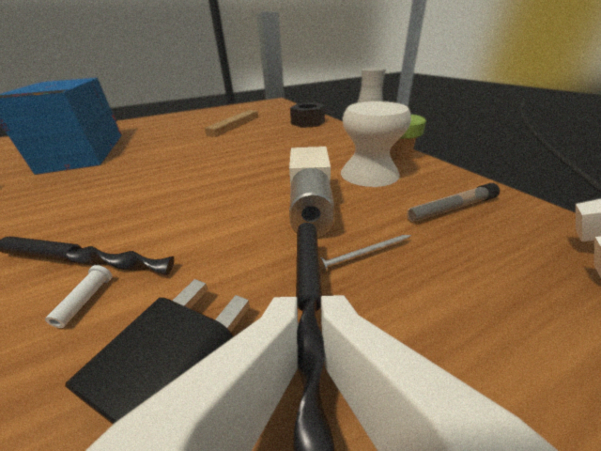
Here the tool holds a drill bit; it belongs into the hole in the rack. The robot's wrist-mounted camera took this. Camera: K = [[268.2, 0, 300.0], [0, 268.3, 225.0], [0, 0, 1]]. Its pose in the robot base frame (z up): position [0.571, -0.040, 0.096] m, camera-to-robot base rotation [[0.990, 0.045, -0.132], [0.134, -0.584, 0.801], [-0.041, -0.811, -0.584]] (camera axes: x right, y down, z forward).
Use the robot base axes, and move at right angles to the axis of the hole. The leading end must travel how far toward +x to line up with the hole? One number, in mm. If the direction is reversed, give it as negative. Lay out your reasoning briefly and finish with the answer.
Move to the right ≈ 2.6 mm, along [0.99, 0.13, 0.01]
Move away from the viewer ≈ -2.5 mm, along [0.01, 0.00, -1.00]
x: 2.6 × 0.99 + -2.5 × 0.01 = 2.5 mm
Answer: 2.5
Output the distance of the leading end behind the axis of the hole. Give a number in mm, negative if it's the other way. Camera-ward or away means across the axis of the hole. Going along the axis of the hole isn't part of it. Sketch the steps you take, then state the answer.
Leading end at [306, 229], hole at [311, 214]
Gap along the axis ≈ 9.9 mm
Pushed straight in, it lands at [306, 218]
Its miss has a component of 3.9 px away from the viewer
Scale that way ≈ 1.56 px/mm
Offset = 3.9 / 1.56 = 2.5 mm
Answer: 2.5
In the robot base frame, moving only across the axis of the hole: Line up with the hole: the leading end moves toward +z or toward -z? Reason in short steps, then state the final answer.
Move to the right ≈ 2.6 mm, along [0.99, 0.13, 0.01]
Move away from the viewer ≈ -2.5 mm, along [0.01, 0.00, -1.00]
z: 2.6 × 0.01 + -2.5 × -1.0 = 2.5 mm
Answer: +z
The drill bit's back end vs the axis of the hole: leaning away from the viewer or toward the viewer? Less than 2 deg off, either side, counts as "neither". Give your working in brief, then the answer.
Leading end at [306, 229]
50 mm back along its center line: [309, 313]
If it were straight, that would be at [309, 313]
The difference has a component of 0.0 px away from the viewer
At about 1.75 px/mm, that's 0.0 / 1.75 = 0.0 mm
Its back end leans asin(0.0 / 50) = 0° that way
Answer: neither
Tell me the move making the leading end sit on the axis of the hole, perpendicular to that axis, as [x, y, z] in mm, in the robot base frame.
[2.5, 0.3, 2.5]
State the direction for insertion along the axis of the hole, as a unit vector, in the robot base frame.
[-0.13, 0.99, 0.00]
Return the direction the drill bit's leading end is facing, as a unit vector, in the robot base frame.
[-0.13, 0.99, 0.00]
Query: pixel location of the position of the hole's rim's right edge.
[320, 213]
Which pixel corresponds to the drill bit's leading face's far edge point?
[307, 235]
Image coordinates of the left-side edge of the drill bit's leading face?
[299, 229]
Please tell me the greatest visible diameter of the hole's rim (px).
19
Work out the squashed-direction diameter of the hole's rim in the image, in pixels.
16
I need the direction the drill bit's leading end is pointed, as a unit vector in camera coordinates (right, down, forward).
[0.00, -0.58, 0.81]
